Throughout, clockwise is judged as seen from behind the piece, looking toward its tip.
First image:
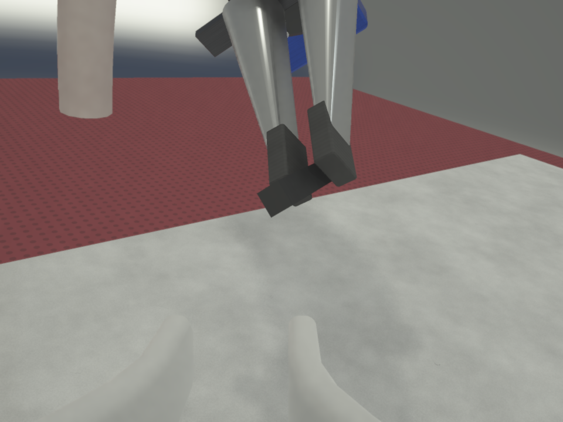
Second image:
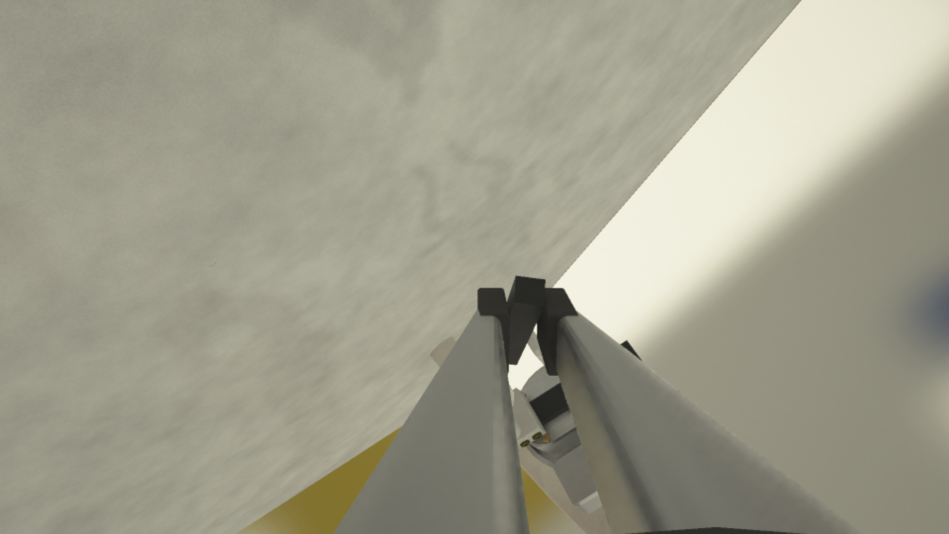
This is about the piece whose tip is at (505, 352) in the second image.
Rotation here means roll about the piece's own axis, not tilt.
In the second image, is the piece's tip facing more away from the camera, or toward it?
Away

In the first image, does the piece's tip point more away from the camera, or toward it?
Toward

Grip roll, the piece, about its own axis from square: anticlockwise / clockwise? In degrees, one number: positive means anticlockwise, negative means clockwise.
-5
